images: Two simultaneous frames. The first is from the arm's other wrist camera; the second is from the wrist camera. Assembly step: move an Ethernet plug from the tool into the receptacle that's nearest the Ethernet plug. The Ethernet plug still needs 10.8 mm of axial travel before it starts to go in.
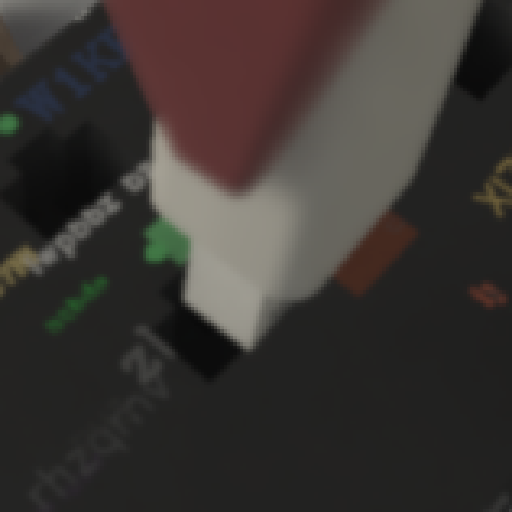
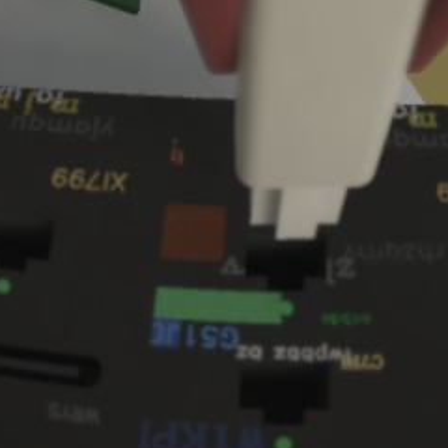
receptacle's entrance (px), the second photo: (286, 255)
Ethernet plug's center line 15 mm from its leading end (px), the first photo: (285, 181)

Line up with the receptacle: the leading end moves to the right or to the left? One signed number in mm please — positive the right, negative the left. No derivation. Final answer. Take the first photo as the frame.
-2.4

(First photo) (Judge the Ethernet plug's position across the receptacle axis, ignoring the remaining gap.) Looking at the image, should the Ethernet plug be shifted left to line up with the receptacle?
Yes
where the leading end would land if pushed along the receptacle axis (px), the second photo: (286, 237)

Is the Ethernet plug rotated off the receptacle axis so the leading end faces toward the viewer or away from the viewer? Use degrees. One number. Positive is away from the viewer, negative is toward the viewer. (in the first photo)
0.8
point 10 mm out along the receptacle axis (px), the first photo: (234, 259)

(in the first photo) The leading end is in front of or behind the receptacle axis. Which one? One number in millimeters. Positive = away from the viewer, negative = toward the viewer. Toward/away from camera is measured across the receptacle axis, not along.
-1.6
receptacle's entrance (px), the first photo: (226, 312)
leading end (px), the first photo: (261, 276)
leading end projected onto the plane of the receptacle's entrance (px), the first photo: (250, 332)

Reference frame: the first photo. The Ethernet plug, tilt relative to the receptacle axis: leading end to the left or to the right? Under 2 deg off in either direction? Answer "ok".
ok
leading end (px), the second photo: (292, 203)
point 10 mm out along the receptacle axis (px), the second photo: (291, 225)
